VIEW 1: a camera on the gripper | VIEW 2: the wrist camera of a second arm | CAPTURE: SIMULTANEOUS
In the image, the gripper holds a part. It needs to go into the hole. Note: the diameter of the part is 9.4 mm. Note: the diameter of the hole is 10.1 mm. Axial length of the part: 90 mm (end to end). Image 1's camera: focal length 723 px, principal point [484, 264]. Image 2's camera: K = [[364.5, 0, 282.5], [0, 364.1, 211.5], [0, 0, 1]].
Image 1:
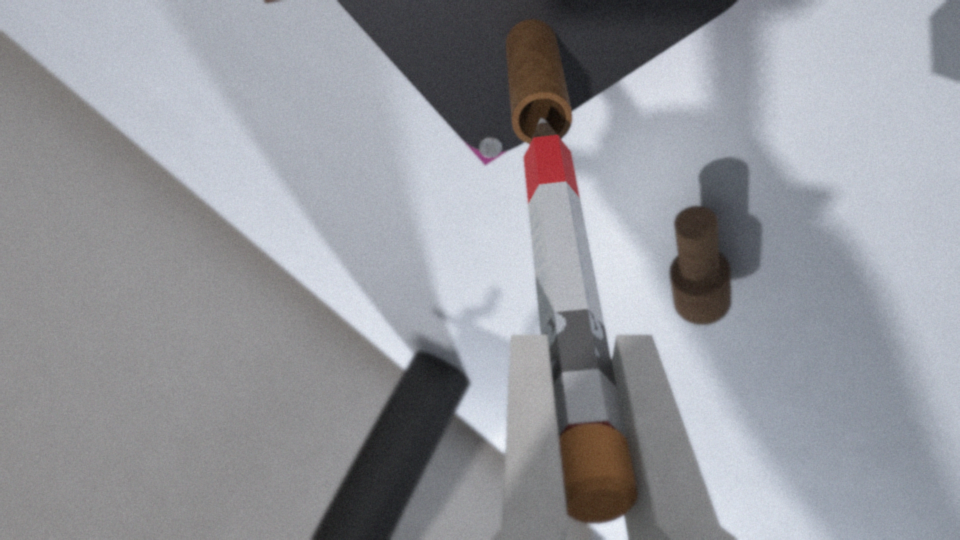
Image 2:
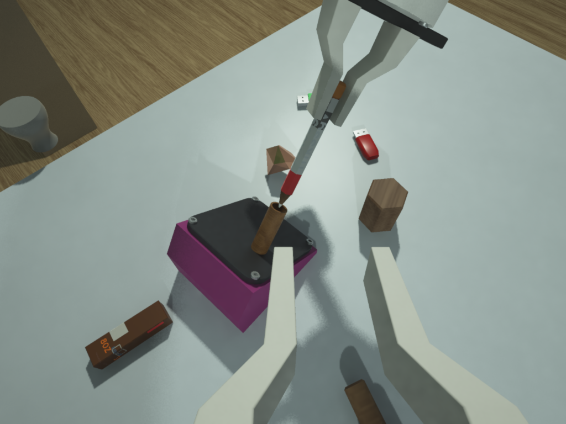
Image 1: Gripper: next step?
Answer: It's lined up and straight, so push it straight in.
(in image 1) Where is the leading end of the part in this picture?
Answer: [542, 120]
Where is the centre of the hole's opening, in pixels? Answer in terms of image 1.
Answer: [542, 119]
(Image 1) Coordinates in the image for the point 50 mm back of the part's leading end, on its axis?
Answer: [564, 276]
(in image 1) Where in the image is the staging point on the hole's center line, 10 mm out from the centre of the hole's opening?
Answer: [545, 144]
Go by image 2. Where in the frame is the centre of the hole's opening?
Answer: [279, 207]
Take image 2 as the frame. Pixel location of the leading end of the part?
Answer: [279, 207]
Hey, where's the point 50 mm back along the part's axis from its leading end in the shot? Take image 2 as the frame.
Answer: [309, 143]
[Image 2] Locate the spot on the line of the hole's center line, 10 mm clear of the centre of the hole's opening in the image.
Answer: [284, 195]
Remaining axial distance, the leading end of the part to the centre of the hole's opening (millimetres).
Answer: 0.2 mm
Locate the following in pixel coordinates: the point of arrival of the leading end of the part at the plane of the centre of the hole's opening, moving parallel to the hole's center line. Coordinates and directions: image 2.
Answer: [278, 207]
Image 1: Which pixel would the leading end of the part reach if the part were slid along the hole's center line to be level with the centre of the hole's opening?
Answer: [542, 119]
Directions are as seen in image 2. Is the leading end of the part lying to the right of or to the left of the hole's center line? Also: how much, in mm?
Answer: Left, 0.1 mm
